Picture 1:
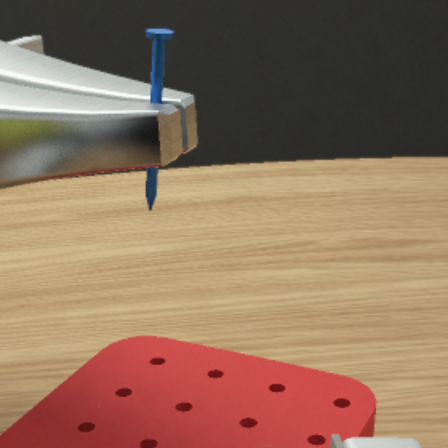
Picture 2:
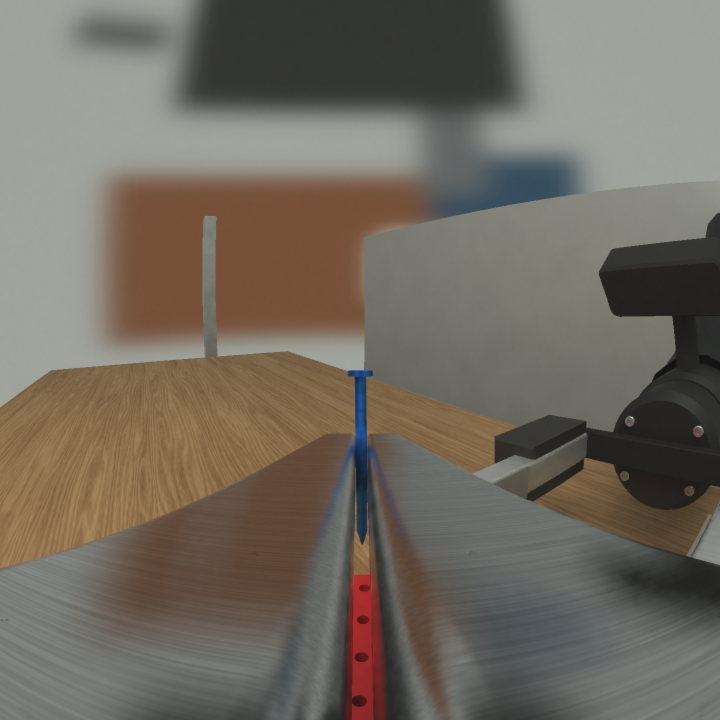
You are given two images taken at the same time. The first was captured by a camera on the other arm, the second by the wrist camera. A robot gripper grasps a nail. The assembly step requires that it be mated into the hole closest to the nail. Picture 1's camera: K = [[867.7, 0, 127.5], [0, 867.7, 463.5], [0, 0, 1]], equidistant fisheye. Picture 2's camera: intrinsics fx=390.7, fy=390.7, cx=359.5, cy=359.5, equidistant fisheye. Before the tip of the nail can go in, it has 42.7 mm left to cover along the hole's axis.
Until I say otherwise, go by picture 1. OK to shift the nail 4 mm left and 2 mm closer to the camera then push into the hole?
No. That move goes the wrong way. Tilt the nail's tail end 7° left and 3° farther from the camera, pivoting on its leading end. Move the nail 4 mm right and 2 mm closer to the camera. Then slide it straight in.
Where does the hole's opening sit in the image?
[184, 406]
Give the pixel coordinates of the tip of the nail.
[150, 210]
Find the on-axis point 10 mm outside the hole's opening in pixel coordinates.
[181, 365]
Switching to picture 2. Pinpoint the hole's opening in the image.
[361, 657]
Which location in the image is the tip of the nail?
[362, 544]
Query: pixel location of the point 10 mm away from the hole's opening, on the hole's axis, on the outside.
[361, 634]
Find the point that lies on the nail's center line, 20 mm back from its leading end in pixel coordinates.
[361, 448]
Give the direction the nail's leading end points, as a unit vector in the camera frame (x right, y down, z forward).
[0.01, 1.00, 0.01]
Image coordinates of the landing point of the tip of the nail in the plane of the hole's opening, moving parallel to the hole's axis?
[361, 669]
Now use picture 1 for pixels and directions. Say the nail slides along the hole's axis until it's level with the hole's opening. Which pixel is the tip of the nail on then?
[165, 403]
